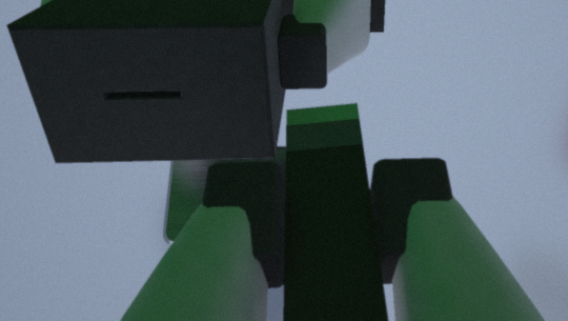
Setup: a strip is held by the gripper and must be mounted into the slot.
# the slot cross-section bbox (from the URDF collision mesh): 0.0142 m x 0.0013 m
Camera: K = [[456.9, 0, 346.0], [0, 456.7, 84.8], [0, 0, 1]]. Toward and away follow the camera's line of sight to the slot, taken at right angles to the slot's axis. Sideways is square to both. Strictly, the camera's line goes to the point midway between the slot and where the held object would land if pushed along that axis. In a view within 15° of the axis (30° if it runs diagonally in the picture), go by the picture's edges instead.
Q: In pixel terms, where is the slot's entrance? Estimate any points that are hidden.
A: [142, 95]
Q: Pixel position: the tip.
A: [322, 107]
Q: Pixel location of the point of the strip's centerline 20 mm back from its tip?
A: [327, 198]
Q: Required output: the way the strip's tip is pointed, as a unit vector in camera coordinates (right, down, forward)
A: [-0.08, -0.68, 0.73]
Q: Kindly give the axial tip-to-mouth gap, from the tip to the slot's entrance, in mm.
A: 3.4
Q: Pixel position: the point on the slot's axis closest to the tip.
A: [136, 103]
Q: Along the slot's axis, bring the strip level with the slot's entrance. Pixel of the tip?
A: [322, 98]
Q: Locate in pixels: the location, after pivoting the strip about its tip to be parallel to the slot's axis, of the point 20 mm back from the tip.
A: [321, 173]
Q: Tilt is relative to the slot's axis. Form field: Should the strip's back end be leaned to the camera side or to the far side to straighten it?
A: The back end should be leaned 13° to the camera side.
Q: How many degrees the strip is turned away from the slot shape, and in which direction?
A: 4° counterclockwise
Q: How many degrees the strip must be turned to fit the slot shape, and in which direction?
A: 4° clockwise
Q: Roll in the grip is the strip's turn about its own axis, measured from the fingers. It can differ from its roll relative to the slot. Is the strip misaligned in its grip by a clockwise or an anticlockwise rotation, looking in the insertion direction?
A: Anticlockwise
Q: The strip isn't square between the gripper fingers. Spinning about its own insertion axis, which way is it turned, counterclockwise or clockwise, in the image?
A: counterclockwise
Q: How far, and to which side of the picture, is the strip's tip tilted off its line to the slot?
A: 8° to the left
